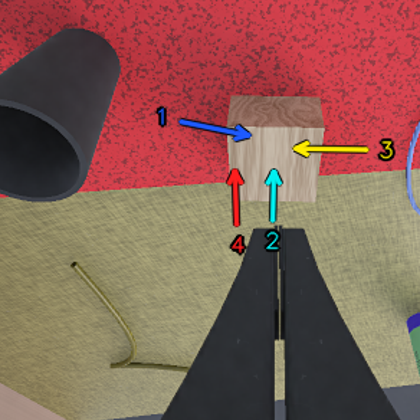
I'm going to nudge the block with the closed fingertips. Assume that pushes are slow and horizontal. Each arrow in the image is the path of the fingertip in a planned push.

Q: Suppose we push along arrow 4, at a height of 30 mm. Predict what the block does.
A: It slides, and turns clockwise by about 25° (seen from above).

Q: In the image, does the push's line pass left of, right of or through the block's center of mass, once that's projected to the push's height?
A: Left of it

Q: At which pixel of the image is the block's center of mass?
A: (274, 150)

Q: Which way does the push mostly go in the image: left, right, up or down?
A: up

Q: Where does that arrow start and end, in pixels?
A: From (236, 224) to (234, 171)
